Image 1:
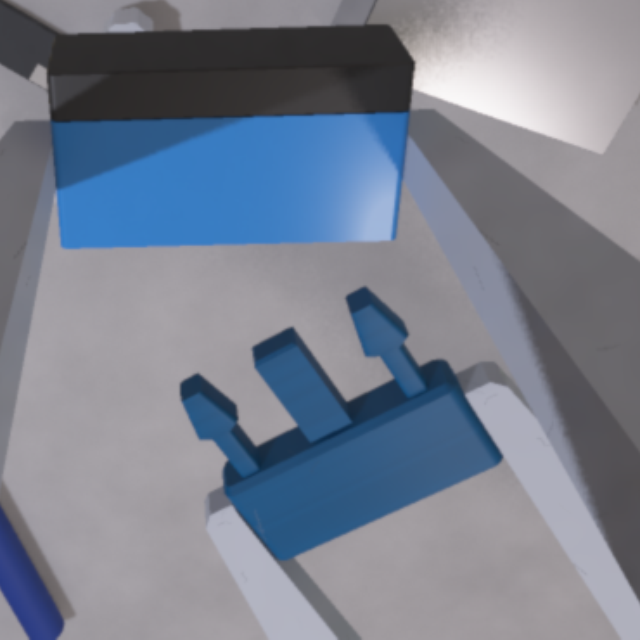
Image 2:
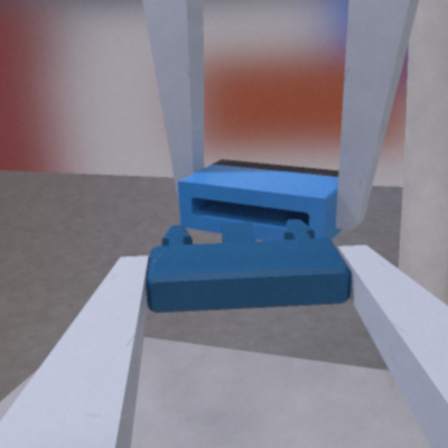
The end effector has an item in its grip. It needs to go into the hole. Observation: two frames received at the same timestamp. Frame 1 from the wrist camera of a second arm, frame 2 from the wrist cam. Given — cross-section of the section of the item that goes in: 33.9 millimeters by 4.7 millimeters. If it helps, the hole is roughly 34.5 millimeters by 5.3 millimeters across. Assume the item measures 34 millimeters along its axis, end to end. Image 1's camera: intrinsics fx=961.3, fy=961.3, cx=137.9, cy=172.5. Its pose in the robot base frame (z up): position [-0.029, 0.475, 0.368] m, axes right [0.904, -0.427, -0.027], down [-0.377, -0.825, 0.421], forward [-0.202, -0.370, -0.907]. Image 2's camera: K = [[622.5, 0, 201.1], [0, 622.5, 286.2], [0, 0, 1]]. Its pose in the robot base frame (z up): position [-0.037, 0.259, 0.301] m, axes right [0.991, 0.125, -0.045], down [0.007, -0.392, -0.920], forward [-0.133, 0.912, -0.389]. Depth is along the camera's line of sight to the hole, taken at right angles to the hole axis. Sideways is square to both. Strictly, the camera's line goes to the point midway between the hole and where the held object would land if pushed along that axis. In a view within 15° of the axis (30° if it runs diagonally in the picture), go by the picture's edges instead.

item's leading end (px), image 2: (235, 231)
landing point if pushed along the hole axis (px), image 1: (277, 227)

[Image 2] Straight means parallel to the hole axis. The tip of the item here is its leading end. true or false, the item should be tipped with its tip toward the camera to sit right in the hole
true
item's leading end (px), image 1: (272, 344)
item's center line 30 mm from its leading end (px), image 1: (372, 482)

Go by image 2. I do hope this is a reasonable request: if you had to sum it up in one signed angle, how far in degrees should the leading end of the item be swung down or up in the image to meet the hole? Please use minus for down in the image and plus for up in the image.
-17°

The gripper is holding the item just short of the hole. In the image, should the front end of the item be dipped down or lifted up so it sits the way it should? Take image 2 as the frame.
down
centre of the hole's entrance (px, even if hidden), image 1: (224, 217)

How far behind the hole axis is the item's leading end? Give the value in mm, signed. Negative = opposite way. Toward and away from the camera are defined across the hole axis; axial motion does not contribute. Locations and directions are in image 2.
-7

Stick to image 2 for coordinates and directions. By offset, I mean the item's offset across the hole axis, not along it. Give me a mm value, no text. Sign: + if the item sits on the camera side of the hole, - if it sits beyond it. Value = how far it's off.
7
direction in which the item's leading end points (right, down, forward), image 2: [-0.02, -0.40, 0.92]
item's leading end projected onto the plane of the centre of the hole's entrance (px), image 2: (270, 206)
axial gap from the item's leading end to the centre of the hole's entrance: 19 mm
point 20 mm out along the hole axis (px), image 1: (223, 337)
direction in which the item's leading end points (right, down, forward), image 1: [-0.55, -0.75, -0.35]
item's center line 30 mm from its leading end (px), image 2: (247, 282)
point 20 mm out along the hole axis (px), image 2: (210, 241)
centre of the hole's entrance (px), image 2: (247, 214)

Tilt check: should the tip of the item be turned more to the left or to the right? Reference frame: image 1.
right

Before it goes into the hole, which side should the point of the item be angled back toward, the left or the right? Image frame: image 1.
It should be angled back toward the right.
